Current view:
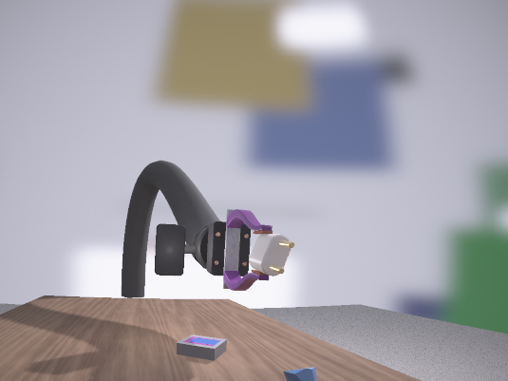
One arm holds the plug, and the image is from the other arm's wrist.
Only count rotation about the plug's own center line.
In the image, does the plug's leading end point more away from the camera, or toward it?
toward
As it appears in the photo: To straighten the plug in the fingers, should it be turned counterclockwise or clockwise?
counterclockwise
